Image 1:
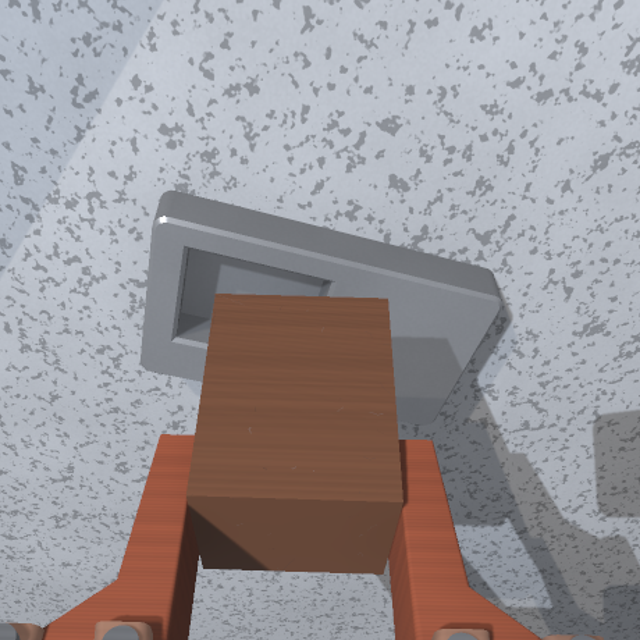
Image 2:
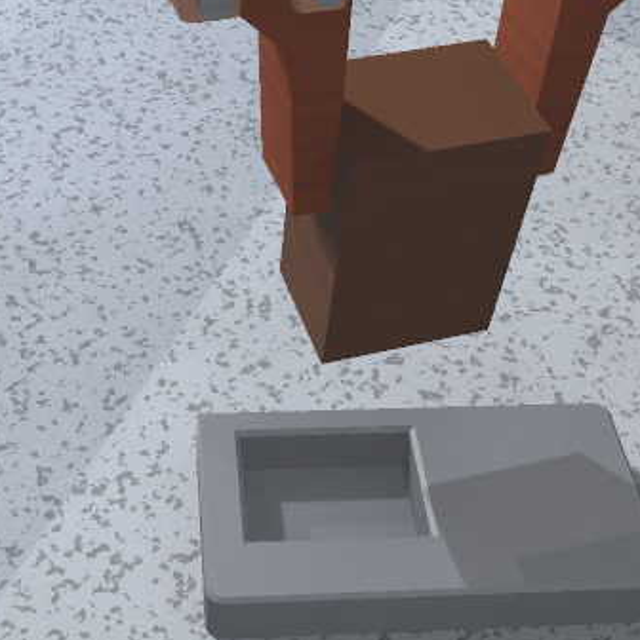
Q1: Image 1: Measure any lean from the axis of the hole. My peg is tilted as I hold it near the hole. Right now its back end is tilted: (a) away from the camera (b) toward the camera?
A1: a
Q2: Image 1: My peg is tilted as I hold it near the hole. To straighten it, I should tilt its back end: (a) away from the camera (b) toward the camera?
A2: b
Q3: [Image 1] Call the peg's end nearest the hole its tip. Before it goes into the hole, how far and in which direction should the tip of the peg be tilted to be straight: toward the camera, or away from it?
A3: 5° away from the camera
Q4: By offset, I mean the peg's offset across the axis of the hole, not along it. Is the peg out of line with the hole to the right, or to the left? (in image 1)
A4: right
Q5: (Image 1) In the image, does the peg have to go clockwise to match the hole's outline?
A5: Yes.
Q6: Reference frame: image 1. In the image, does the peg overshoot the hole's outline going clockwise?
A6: No.
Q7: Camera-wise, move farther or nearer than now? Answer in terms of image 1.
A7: Farther
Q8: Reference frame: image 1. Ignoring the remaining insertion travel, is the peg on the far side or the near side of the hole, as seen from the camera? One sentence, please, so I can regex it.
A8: It is on the near side.
